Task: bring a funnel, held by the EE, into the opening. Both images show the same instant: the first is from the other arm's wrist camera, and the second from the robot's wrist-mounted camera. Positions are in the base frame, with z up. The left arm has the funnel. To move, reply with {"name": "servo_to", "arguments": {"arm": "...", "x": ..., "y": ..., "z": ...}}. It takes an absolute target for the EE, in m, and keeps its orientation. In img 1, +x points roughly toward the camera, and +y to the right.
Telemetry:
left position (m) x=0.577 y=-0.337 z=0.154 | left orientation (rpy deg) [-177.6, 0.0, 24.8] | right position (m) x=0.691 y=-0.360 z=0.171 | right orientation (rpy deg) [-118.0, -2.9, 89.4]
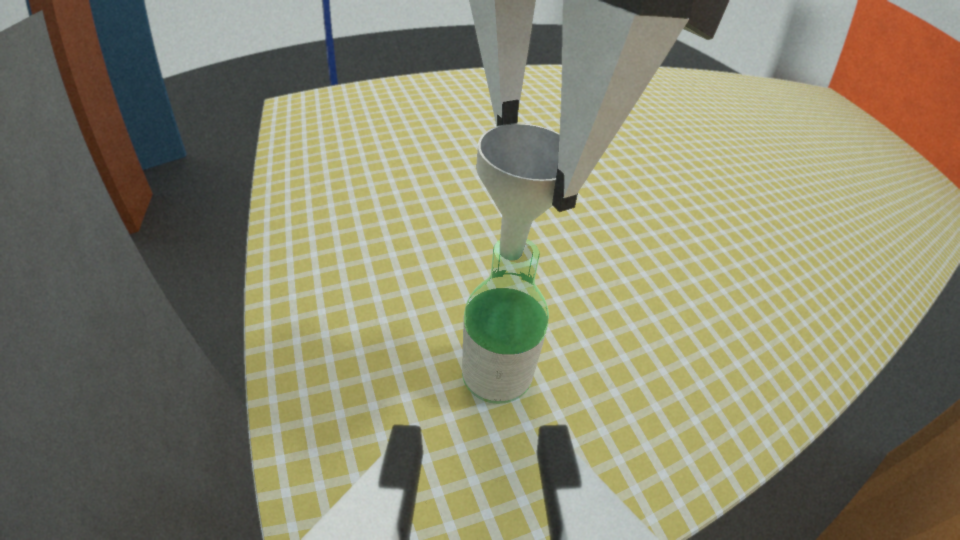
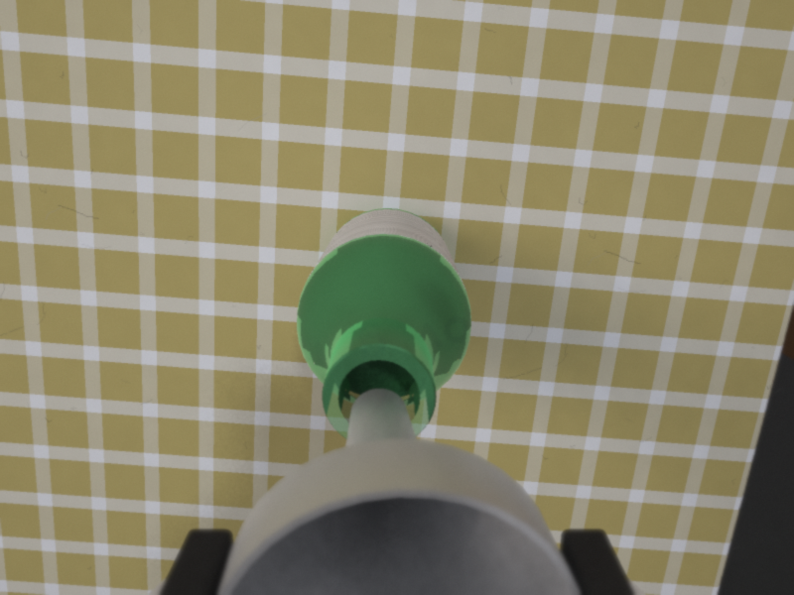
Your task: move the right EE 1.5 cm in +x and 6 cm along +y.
{"name": "servo_to", "arguments": {"arm": "right", "x": 0.706, "y": -0.300, "z": 0.171}}
